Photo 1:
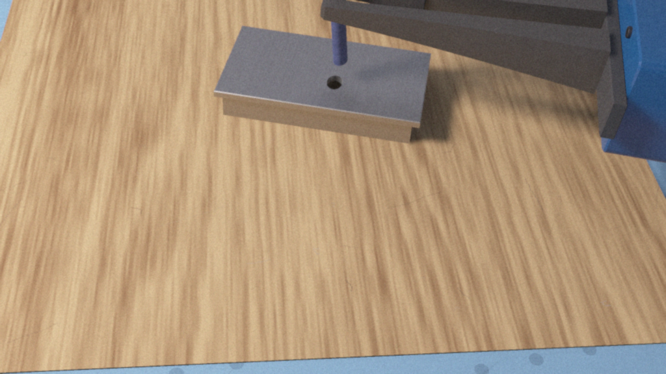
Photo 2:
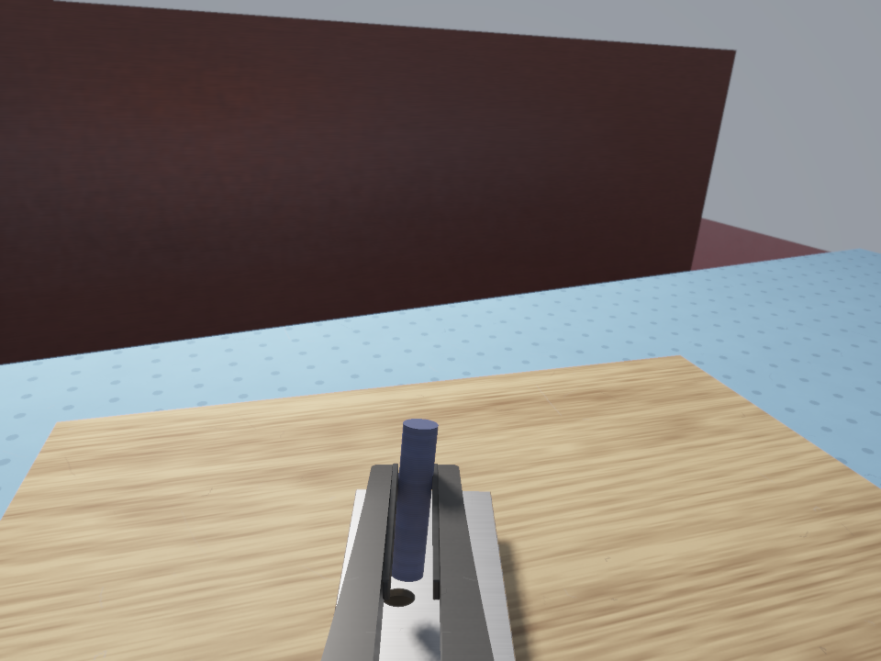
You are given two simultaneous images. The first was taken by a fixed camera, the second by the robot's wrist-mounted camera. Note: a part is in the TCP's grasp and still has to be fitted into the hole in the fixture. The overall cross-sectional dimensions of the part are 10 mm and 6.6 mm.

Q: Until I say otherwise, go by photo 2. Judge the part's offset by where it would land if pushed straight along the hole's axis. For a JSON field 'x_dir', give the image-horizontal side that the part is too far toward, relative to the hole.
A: right
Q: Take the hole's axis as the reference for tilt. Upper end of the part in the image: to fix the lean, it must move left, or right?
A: left
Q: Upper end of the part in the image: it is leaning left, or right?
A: right
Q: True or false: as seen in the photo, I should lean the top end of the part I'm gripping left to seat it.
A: True
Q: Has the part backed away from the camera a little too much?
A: No
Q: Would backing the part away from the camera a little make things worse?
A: No
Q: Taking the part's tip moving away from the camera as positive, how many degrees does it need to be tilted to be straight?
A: 6°
